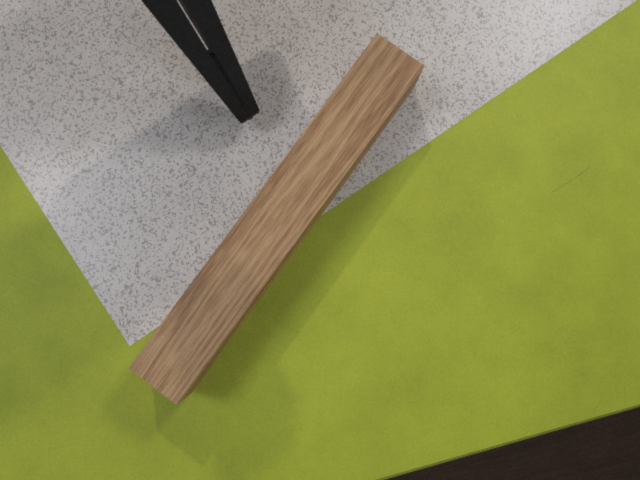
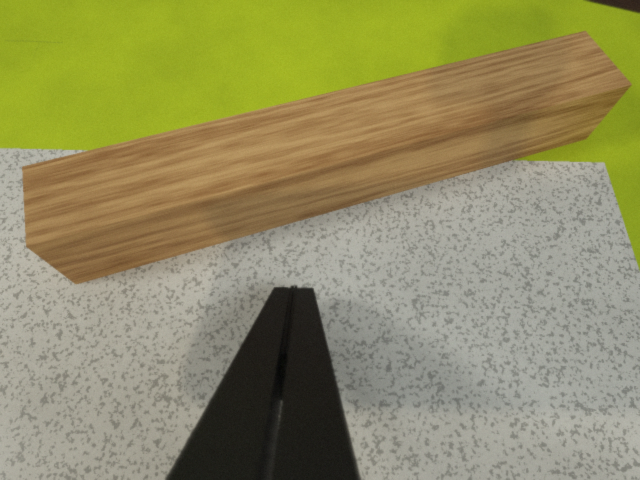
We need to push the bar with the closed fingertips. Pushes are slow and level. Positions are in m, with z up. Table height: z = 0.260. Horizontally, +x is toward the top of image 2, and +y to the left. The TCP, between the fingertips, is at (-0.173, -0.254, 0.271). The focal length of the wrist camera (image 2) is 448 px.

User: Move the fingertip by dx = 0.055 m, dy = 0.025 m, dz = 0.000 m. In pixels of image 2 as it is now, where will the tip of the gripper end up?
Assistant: (232, 169)

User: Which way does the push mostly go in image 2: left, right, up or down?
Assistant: up

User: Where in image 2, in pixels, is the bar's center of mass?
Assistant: (344, 150)

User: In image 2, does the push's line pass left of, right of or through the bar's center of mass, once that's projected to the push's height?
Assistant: Left of it

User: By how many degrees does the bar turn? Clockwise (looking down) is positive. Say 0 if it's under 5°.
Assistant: 15

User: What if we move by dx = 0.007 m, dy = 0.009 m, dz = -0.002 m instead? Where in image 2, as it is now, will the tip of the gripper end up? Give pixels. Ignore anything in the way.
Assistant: (270, 288)

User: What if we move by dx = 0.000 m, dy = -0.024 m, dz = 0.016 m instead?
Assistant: (370, 287)
